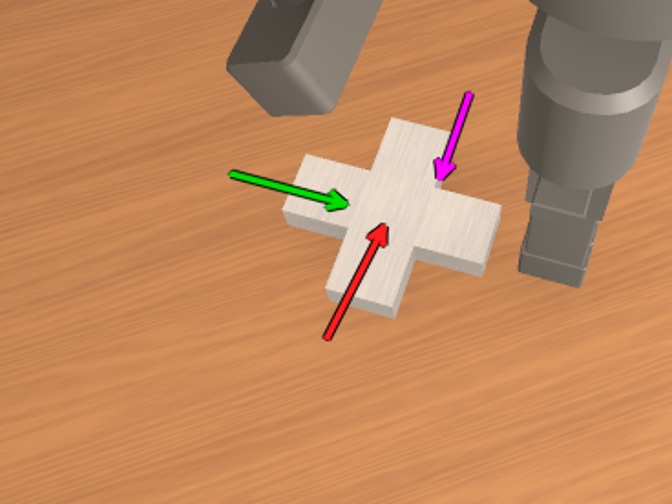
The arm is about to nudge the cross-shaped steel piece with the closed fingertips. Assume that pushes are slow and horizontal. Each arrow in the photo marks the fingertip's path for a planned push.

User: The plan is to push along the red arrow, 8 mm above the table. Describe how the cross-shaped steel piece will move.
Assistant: It slides along with almost no turn.
